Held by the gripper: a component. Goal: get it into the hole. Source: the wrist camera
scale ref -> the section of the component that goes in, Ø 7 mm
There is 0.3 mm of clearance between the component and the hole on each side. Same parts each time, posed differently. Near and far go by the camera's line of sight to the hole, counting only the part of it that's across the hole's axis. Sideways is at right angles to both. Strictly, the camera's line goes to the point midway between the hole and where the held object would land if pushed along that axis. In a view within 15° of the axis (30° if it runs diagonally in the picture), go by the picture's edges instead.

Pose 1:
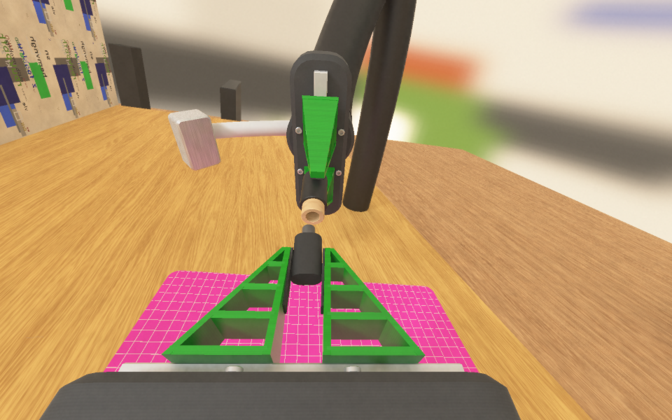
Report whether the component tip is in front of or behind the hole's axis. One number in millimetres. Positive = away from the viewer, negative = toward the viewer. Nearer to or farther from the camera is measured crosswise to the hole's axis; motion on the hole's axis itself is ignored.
+3.8
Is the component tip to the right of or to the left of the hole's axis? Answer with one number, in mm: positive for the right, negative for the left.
-1.7
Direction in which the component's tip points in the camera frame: [-0.04, -0.70, 0.71]

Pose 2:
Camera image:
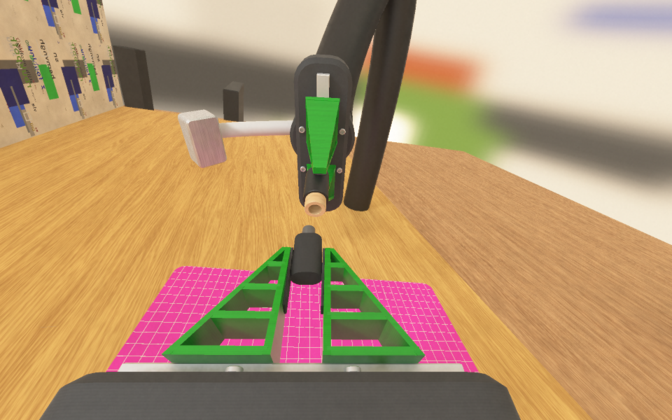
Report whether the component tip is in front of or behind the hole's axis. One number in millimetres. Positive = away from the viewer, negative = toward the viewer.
+1.2
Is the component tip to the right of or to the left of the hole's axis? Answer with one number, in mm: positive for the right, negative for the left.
-2.6
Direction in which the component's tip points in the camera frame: [-0.04, -0.67, 0.75]

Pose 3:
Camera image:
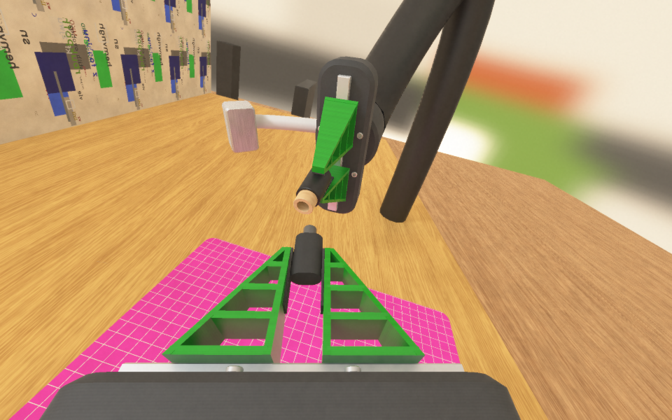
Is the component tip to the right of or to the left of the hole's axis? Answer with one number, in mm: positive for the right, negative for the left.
+9.4
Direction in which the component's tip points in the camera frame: [-0.01, -0.68, 0.73]

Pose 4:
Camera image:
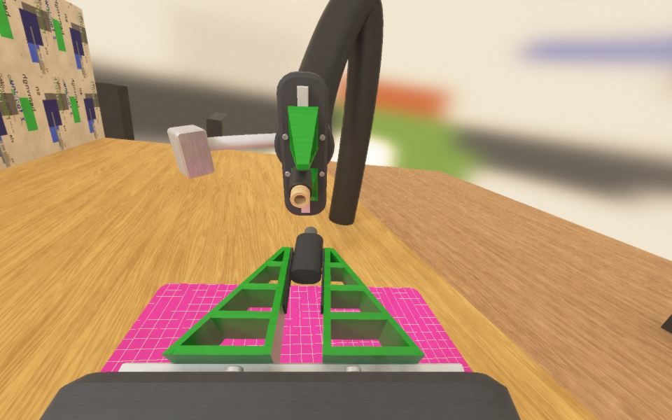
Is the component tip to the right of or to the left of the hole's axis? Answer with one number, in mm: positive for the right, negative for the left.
+6.5
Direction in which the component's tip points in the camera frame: [0.00, -0.60, 0.80]

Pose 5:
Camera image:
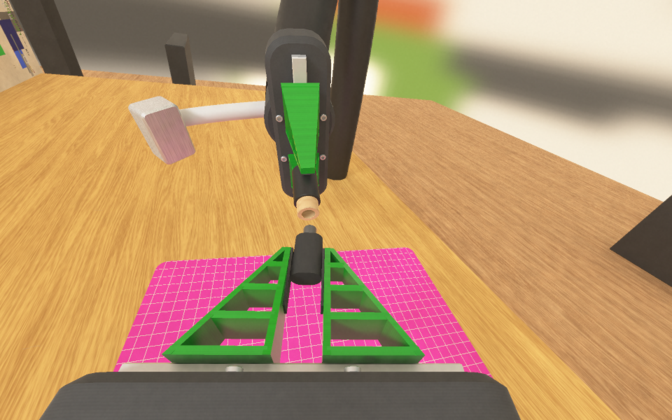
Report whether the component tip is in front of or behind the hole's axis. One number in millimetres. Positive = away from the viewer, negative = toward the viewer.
+0.1
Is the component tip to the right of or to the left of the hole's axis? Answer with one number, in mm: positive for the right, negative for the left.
0.0
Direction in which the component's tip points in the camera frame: [-0.01, -0.68, 0.73]

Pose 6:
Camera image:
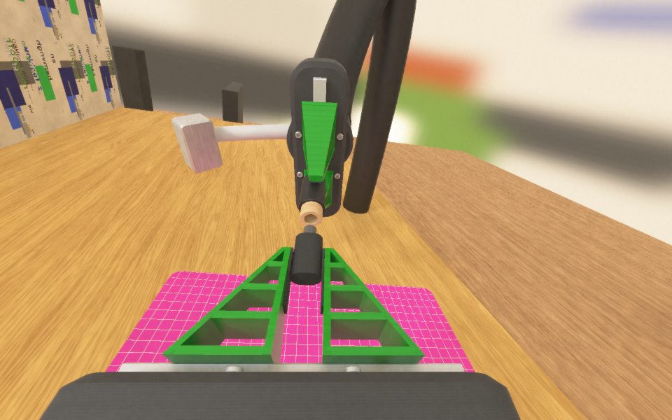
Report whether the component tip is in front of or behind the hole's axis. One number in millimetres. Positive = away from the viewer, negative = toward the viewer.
0.0
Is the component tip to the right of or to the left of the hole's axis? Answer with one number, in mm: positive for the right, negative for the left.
0.0
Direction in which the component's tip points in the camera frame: [-0.01, -0.68, 0.73]

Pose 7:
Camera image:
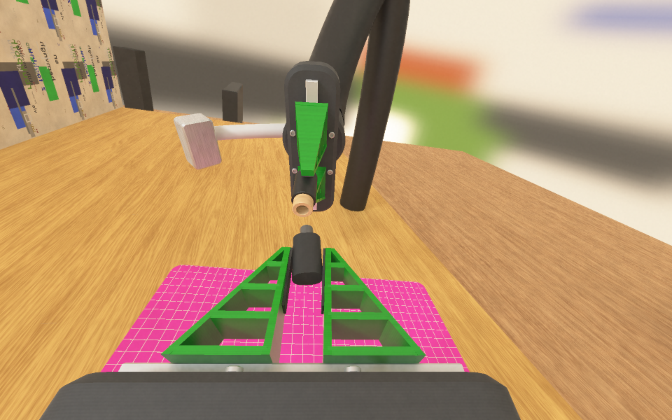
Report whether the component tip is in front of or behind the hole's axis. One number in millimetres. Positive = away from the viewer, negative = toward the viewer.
-5.6
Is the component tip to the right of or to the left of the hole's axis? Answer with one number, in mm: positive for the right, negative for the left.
+3.5
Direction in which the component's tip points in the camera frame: [-0.10, -0.68, 0.72]

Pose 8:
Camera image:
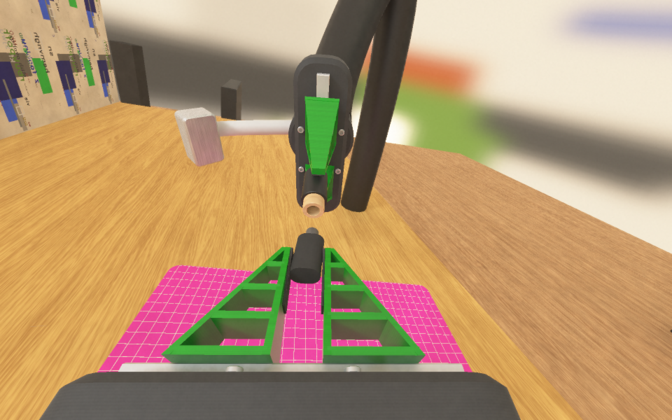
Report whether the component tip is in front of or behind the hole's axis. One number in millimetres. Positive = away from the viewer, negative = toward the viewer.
+3.3
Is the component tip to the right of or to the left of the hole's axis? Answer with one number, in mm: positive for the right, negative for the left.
+0.4
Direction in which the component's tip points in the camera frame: [0.03, -0.57, 0.82]
